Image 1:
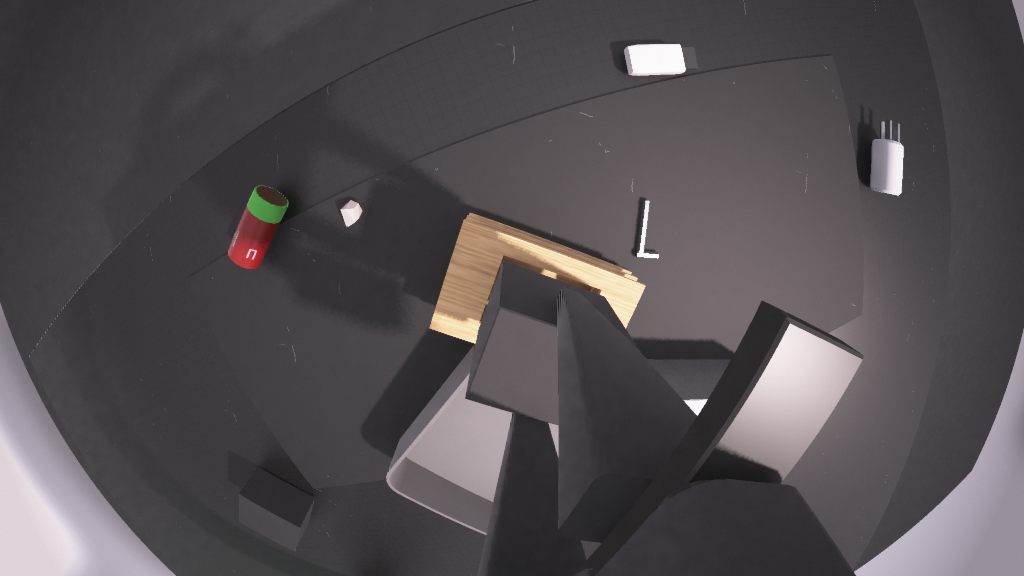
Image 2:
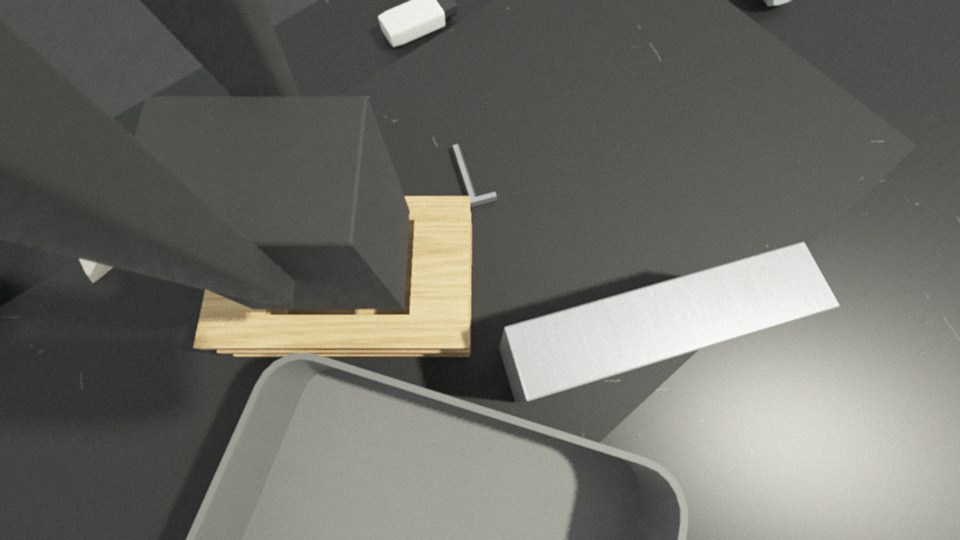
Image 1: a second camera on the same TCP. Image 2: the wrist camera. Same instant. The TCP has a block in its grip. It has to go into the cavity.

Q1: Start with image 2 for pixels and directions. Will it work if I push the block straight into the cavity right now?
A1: Yes. It's lined up and straight, so push it straight in.
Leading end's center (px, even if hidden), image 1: x=541, y=313
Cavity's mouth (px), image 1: x=540, y=306
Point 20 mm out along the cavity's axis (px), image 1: x=542, y=321
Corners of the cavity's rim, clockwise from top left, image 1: x=503, y=255, x=601, y=289, x=572, y=353, x=479, y=323
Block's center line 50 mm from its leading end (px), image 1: x=549, y=358
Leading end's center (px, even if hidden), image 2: x=334, y=258
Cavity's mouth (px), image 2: x=342, y=265
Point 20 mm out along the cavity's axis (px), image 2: x=325, y=248
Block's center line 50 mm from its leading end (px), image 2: x=273, y=197
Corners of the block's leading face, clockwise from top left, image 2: x=271, y=212, x=408, y=212, x=403, y=308, x=255, y=308
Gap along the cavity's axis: 9.1 mm
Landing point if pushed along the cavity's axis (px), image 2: x=342, y=266
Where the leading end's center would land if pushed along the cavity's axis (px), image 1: x=539, y=307

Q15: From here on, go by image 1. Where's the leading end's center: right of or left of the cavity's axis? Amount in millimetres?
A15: Left, 0.2 mm
